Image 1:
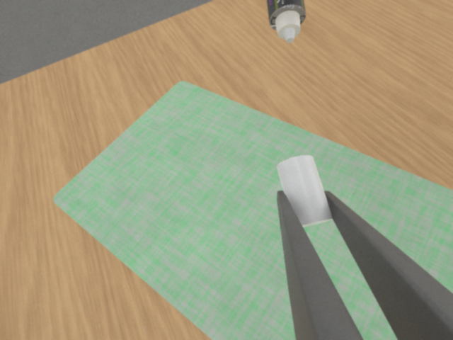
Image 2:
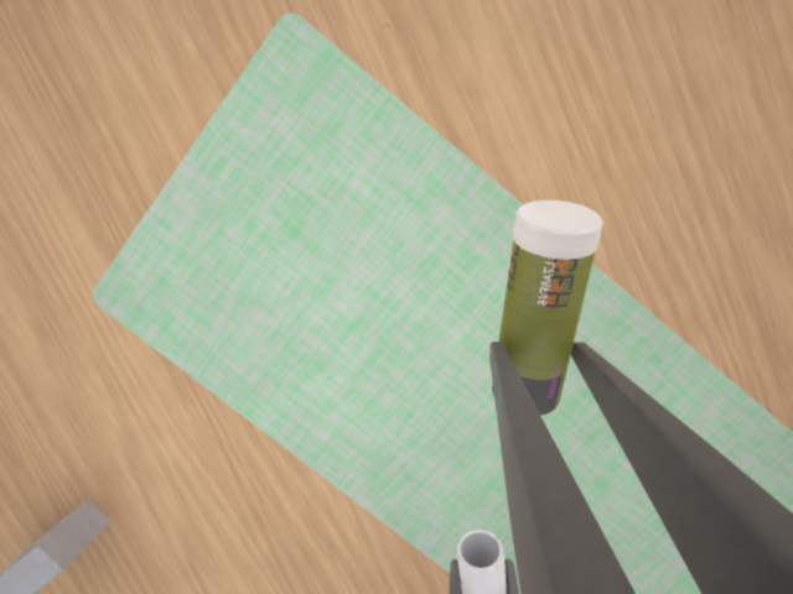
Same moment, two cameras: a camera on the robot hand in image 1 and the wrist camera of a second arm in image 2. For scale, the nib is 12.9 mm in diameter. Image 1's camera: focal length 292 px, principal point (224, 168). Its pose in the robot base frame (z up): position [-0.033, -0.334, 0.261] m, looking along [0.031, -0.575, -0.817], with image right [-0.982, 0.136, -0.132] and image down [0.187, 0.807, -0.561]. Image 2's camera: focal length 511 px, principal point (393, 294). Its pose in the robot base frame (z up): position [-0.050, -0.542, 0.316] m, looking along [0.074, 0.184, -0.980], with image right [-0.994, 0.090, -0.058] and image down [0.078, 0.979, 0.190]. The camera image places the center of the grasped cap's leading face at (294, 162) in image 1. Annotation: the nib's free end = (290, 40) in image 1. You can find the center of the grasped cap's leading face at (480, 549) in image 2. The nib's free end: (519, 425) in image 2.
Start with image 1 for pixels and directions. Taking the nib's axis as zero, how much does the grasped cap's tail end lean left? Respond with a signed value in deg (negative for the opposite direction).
-9.1

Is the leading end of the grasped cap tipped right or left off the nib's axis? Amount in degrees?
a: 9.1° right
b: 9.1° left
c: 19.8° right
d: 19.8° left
b

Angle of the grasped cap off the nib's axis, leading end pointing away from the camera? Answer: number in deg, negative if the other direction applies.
+1.1
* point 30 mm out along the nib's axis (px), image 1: (297, 92)
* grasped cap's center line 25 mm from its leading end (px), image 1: (310, 214)
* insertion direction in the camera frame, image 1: [-0.06, -0.97, 0.25]
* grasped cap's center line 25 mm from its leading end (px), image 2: (484, 590)
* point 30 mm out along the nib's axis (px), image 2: (506, 490)
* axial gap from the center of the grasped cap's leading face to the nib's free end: 65.1 mm
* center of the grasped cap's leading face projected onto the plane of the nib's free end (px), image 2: (500, 422)
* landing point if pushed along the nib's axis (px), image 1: (279, 42)

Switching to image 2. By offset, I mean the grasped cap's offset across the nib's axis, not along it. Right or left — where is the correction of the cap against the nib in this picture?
Right

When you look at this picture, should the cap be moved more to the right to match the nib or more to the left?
right

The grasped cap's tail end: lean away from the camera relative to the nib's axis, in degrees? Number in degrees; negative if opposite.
-0.3
